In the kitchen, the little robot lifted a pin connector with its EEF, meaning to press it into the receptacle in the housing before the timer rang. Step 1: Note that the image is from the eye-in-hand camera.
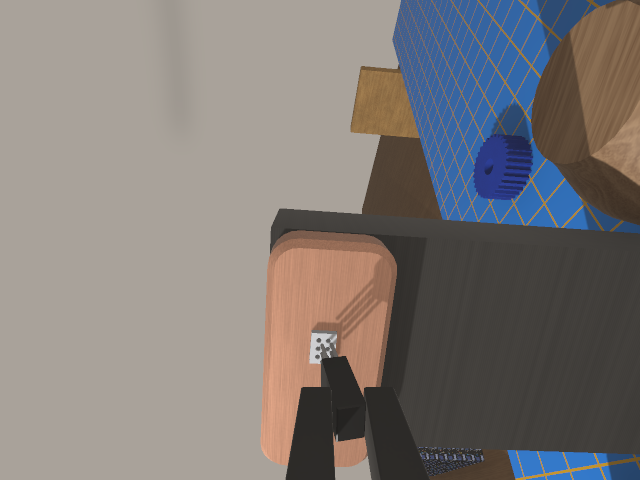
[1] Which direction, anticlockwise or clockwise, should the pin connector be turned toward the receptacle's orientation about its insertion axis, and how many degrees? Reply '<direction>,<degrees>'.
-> clockwise,4.4
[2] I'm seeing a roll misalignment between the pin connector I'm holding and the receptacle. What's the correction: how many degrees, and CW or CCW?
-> 4.4° CW
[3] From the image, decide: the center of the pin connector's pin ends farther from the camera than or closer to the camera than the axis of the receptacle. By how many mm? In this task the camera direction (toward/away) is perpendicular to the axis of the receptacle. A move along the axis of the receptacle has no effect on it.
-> 0 mm
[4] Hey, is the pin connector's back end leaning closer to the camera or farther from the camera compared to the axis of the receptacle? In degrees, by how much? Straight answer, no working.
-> Farther, 2.2 degrees
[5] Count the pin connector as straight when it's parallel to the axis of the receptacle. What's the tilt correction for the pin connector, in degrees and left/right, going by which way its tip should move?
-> 8.8° right
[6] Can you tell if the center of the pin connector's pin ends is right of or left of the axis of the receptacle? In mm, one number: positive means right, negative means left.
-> 1
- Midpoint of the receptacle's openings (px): (323, 348)
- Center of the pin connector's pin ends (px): (326, 352)
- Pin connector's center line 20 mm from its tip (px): (346, 408)
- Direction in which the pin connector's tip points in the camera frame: [-0.19, -0.29, 0.94]
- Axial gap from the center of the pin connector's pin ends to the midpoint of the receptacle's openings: 2 mm
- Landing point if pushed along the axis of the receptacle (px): (326, 349)
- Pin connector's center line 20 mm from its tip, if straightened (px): (331, 408)
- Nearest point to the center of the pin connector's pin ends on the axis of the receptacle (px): (323, 352)
